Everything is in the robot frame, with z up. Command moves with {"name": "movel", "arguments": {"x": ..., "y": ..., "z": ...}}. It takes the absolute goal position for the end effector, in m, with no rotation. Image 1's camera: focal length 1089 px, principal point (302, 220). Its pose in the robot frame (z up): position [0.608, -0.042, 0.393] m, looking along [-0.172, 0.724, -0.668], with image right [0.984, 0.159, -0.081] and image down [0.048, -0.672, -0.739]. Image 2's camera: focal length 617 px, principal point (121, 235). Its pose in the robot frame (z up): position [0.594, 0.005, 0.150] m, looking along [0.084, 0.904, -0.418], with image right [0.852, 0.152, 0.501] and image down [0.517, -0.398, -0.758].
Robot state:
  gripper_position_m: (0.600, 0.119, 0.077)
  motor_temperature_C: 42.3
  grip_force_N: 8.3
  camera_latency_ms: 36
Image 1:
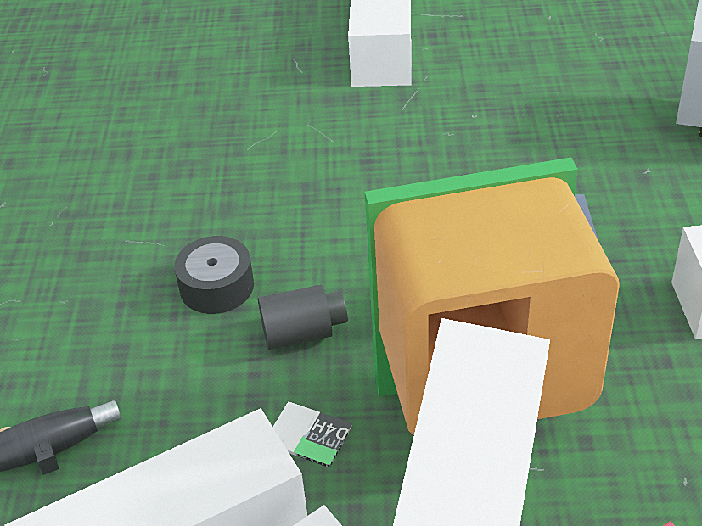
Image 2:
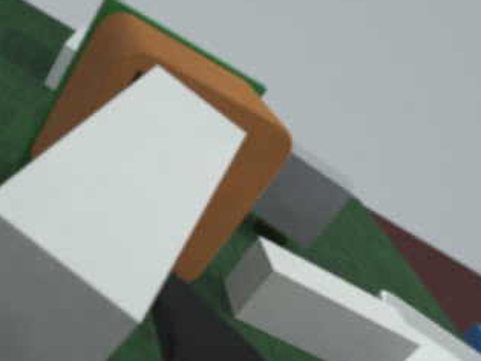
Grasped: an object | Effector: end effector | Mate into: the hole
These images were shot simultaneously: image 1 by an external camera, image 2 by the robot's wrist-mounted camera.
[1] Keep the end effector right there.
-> {"name": "movel", "arguments": {"x": 0.600, "y": 0.119, "z": 0.077}}

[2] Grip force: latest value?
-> 8.3 N

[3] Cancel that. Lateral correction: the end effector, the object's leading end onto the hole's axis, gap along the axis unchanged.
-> {"name": "movel", "arguments": {"x": 0.599, "y": 0.119, "z": 0.072}}
